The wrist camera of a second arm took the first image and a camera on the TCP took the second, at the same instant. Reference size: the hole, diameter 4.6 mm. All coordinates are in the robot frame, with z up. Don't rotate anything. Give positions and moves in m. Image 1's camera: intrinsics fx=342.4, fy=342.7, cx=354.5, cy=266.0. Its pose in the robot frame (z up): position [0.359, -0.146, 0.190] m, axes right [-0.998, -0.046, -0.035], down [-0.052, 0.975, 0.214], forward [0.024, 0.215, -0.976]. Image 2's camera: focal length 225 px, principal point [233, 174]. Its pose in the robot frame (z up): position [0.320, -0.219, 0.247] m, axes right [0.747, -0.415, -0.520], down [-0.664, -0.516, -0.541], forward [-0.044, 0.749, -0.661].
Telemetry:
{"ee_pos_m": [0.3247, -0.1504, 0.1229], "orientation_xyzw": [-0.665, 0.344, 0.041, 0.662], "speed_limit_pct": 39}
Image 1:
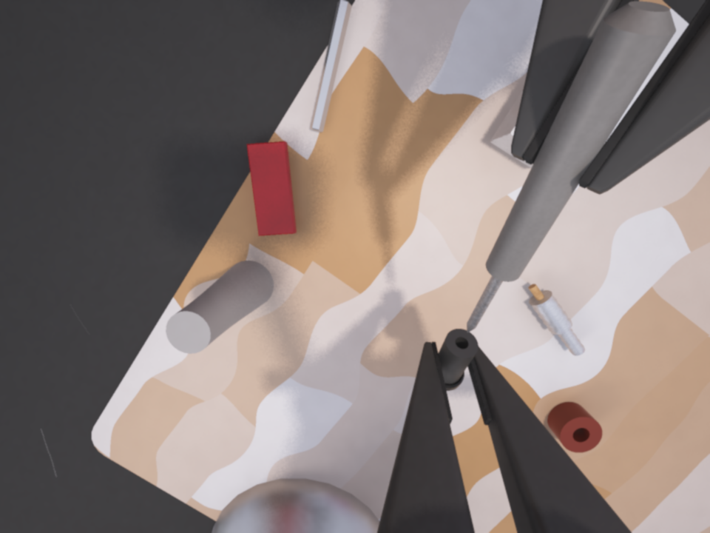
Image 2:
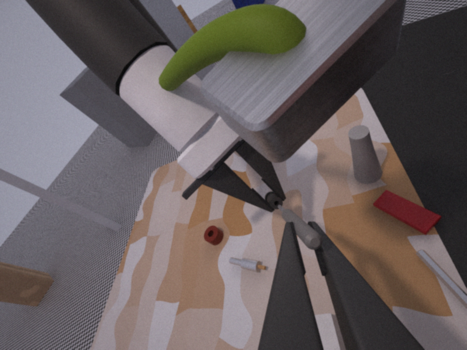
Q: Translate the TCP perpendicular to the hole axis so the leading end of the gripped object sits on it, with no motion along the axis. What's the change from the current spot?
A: [0.0003, 0.0004, 0.0005]
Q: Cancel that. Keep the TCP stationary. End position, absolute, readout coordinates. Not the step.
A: [0.3247, -0.1504, 0.1229]
